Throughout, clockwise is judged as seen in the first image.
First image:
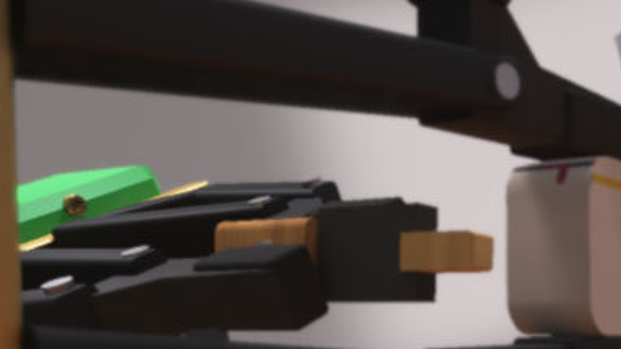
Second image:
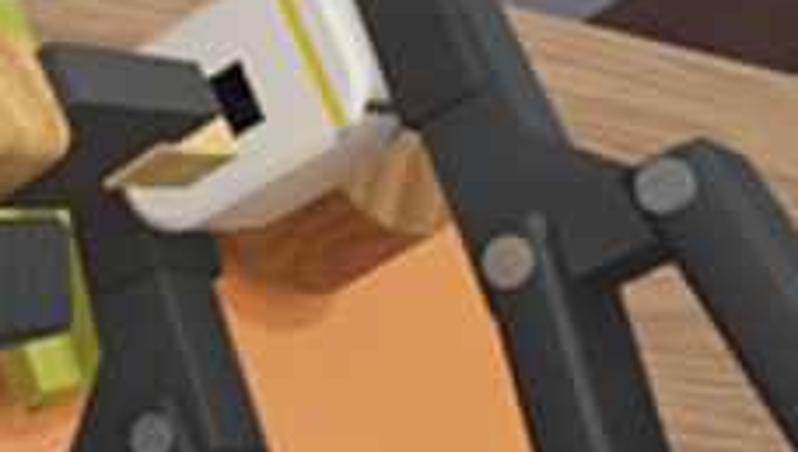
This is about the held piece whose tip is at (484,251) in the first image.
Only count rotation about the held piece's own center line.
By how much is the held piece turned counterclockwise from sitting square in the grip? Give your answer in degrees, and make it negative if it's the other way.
-27
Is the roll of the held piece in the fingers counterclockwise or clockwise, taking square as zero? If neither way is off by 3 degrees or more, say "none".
clockwise
